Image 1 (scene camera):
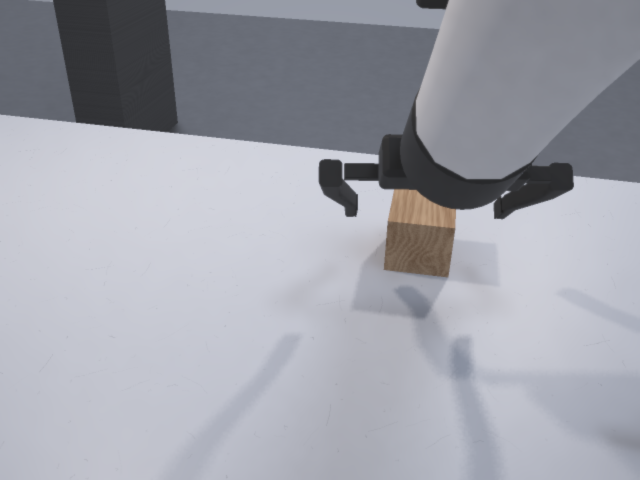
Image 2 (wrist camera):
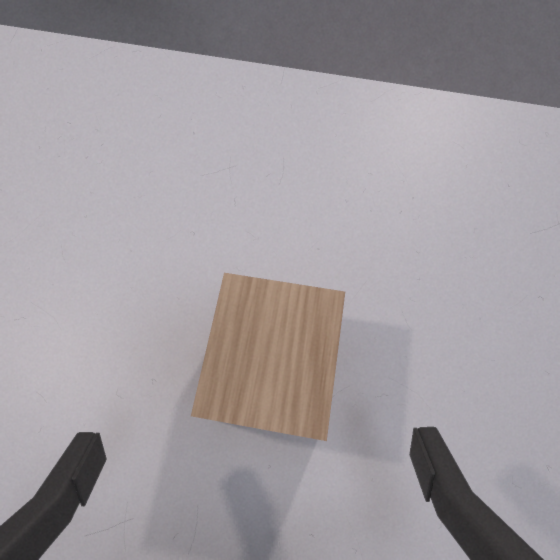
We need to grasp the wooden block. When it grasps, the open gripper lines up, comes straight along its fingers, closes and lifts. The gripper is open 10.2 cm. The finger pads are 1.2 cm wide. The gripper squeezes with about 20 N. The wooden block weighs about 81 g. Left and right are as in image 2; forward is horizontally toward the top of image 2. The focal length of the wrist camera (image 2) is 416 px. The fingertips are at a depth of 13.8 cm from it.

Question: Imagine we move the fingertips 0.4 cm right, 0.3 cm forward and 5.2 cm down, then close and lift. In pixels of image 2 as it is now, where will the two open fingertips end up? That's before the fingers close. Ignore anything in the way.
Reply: (160, 435) and (387, 432)

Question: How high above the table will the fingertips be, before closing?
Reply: 0.9 cm

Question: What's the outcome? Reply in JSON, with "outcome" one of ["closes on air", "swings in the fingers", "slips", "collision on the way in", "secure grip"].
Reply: {"outcome": "slips"}

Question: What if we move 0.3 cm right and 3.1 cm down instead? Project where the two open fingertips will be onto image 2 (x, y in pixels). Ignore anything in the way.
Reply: (141, 443) and (396, 439)
